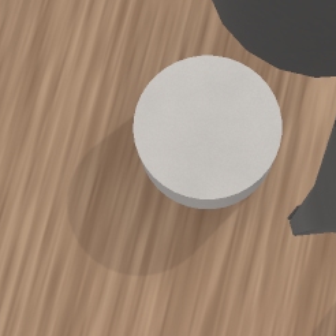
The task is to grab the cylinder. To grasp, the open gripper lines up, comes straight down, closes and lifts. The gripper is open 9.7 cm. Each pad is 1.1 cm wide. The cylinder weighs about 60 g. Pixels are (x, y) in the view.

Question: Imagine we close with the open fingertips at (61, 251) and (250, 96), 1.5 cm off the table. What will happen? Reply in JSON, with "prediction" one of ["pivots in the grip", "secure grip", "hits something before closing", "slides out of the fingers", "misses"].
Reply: {"prediction": "hits something before closing"}
